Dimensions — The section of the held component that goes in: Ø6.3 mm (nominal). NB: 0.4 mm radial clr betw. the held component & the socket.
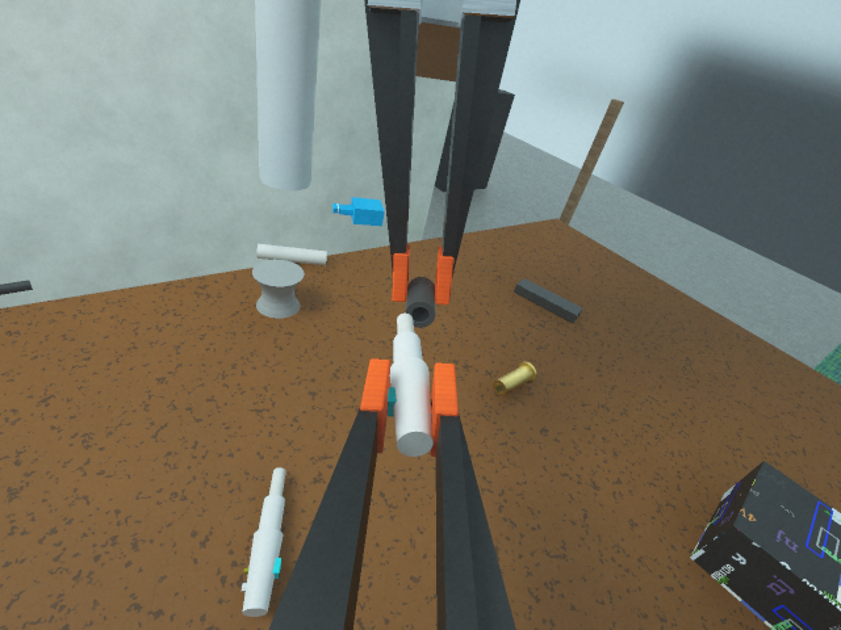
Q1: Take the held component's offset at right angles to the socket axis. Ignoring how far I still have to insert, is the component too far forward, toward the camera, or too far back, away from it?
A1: It's too far forward.

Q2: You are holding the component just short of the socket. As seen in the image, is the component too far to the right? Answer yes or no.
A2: No

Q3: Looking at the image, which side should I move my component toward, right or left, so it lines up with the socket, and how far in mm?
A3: Right, 6 mm

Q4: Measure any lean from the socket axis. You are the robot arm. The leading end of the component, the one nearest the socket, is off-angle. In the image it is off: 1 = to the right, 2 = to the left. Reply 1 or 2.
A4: 2

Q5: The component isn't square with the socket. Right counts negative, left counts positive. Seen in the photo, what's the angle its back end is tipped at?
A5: -6°

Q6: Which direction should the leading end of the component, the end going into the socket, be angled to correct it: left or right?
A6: right
